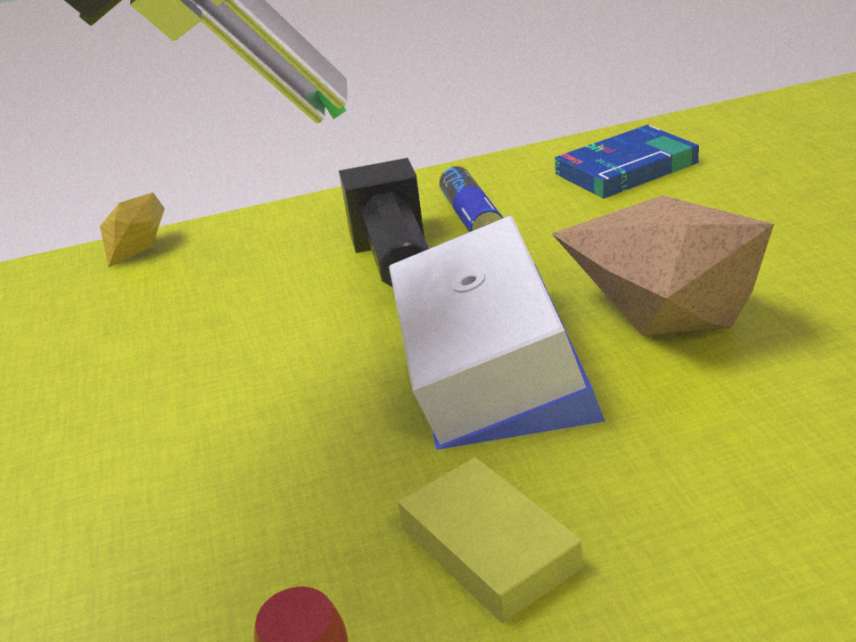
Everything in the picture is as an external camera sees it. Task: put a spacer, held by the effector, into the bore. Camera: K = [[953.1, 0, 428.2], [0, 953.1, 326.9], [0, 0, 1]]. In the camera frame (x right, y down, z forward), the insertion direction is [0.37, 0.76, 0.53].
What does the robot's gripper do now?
Tilt the spacer's tail end 9 deg to the right and 17 deg toward the viewer, pivoting on its tip. Move the spacer 21.8 mm to the right and 30.9 mm toward the viewer. Then push it straight in.
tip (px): (340, 115)
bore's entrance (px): (468, 279)
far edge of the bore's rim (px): (466, 276)
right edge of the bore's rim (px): (475, 276)
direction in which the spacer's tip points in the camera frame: [0.54, 0.80, 0.25]
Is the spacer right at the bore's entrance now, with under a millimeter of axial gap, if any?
no
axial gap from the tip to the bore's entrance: 85.3 mm
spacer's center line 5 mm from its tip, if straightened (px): (335, 104)
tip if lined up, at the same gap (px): (396, 116)
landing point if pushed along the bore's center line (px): (412, 269)
